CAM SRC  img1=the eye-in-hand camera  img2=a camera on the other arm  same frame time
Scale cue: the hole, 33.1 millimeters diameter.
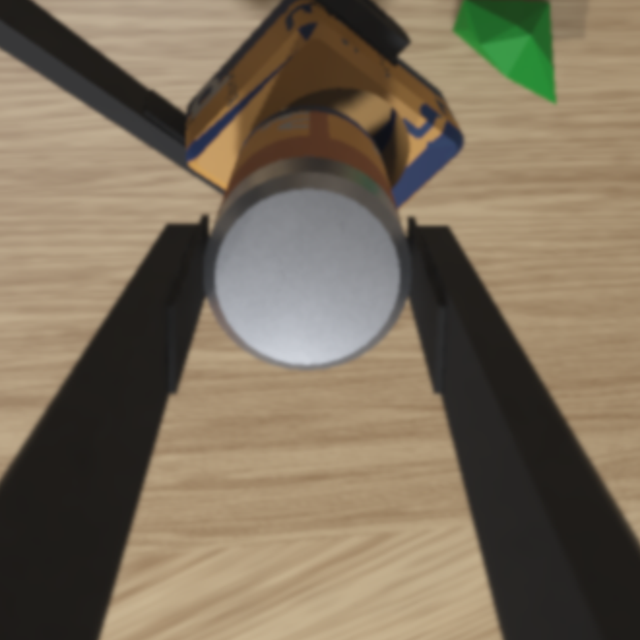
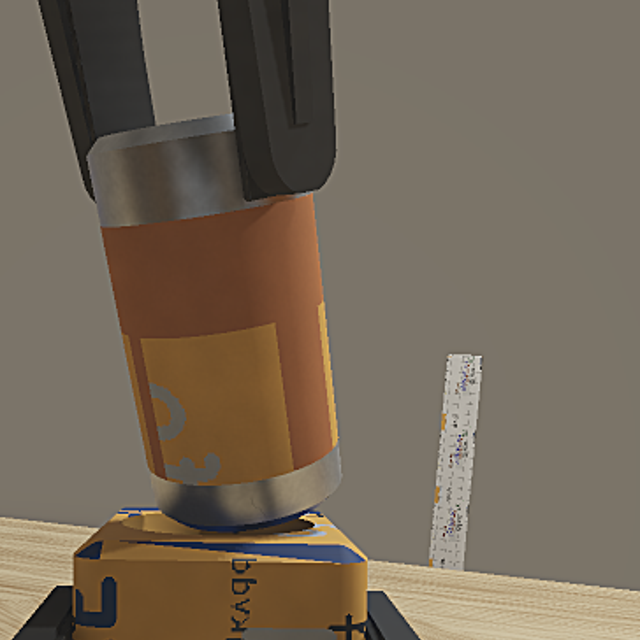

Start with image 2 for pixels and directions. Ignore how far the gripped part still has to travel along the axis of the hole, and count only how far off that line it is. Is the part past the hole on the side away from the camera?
No
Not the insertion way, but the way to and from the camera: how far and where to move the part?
3.5 mm farther from the camera
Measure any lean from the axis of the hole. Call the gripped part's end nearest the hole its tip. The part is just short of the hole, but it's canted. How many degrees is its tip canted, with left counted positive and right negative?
-9°
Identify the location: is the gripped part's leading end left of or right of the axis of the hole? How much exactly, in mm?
right, 5.2 mm
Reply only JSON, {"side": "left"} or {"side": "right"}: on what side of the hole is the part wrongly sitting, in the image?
{"side": "right"}
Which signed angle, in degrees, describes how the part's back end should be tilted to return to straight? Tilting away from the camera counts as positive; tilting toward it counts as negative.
+18°
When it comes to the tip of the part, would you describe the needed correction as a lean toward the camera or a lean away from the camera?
Toward
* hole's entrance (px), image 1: (334,155)
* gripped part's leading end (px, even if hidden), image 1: (309,176)
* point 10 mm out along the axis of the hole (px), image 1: (341,181)
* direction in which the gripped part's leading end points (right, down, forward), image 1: [-0.04, -0.17, 0.98]
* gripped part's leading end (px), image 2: (249,495)
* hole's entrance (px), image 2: (217,522)
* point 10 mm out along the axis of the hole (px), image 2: (218,463)
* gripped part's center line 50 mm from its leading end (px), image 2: (201,180)
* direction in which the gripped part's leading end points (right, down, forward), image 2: [0.15, 0.92, 0.36]
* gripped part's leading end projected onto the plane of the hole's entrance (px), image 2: (248,525)
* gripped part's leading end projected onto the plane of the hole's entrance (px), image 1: (306,163)
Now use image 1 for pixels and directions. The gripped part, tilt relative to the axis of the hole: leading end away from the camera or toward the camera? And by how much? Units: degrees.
away, 20 deg
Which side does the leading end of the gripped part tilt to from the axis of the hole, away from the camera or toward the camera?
away
